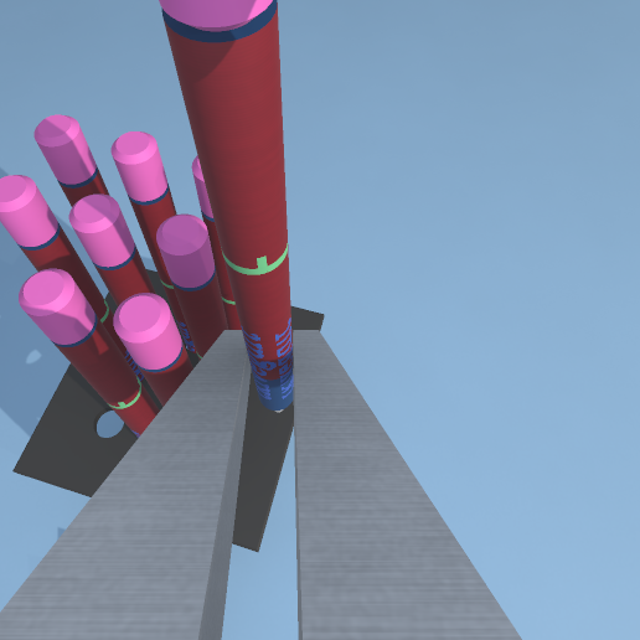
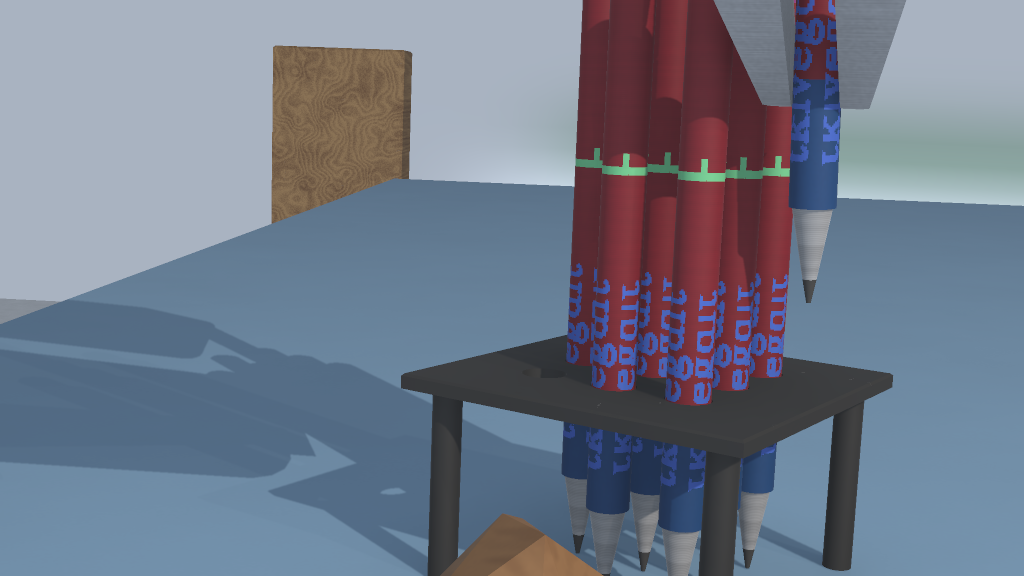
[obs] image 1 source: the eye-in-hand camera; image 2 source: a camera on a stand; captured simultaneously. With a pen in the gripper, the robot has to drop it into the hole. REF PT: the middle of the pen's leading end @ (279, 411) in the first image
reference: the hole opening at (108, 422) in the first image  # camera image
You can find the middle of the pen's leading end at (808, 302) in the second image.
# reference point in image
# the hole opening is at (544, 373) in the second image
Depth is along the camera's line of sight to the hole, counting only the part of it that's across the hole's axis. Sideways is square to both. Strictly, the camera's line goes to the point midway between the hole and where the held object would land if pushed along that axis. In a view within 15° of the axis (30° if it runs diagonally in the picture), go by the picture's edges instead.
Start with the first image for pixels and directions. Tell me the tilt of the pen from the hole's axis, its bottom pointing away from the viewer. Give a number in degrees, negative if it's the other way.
+1.5

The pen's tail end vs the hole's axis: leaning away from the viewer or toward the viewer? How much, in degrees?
1.5 deg toward

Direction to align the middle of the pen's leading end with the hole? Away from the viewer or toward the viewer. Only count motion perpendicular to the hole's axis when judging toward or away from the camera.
away

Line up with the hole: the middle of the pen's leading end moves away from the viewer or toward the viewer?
away

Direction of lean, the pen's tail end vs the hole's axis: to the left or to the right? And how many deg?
2.6 deg left

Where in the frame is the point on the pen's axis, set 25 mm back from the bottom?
(273, 375)

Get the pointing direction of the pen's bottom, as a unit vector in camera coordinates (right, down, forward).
[0.03, 0.49, 0.87]

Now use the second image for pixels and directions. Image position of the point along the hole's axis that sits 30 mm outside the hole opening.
(552, 192)

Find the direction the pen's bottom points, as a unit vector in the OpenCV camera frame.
[0.00, 0.98, 0.18]

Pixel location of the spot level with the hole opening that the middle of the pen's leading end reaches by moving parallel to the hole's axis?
(801, 404)

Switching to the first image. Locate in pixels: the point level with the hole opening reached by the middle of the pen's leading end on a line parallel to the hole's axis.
(280, 431)
